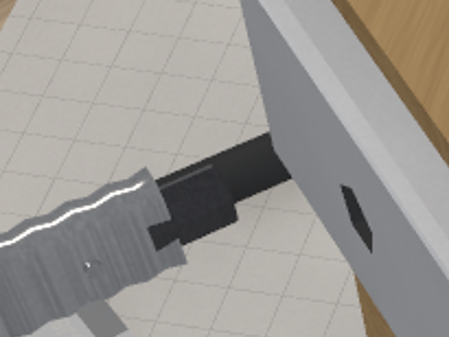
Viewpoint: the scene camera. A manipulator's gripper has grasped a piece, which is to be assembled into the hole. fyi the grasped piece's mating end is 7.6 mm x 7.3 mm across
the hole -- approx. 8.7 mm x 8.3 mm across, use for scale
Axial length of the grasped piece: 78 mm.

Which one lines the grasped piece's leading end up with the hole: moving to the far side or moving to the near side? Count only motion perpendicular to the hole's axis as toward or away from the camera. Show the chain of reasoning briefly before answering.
Leading end at (225, 189), hole at (357, 216)
Gap along the axis ≈ 9.0 mm
Pushed straight in, it lands at (294, 162)
Its miss has a component of 36.6 px to the far side
Scale that way ≈ 1.65 px/mm
Offset = 36.6 / 1.65 = 22.2 mm
Answer: near side
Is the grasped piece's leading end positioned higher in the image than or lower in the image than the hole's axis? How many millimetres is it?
higher, 8.5 mm
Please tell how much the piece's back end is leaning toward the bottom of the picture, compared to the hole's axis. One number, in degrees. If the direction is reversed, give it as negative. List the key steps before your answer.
Leading end at (225, 189)
20 mm back along its center line: (69, 258)
If it were straight, that would be at (67, 252)
The difference has a component of 6.6 px toward the bottom of the picture
At about 8.68 px/mm, that's 6.6 / 8.68 = 0.8 mm
Its back end leans asin(0.8 / 20) = 2° that way, so its leading end points toward the top of the picture
Answer: 2
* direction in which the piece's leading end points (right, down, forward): [0.86, -0.44, 0.24]
